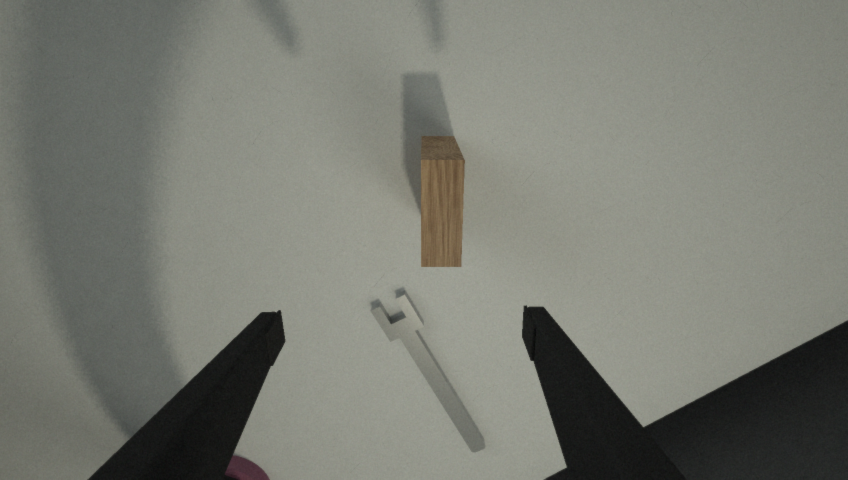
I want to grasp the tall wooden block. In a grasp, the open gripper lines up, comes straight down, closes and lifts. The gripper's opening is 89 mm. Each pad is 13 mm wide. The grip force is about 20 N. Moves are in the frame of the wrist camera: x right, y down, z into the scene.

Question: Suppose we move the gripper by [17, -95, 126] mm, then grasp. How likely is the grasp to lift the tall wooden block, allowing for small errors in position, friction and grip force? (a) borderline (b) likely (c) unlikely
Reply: a

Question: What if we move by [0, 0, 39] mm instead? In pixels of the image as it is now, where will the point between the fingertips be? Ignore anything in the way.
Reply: [406, 308]

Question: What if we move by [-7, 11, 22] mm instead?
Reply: [388, 340]

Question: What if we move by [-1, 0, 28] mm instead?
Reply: [403, 311]

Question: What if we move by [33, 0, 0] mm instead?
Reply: [490, 323]

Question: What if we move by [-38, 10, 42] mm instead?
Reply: [324, 328]

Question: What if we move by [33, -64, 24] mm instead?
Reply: [483, 162]

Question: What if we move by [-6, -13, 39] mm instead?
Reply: [393, 279]

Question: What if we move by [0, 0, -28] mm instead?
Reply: [398, 339]
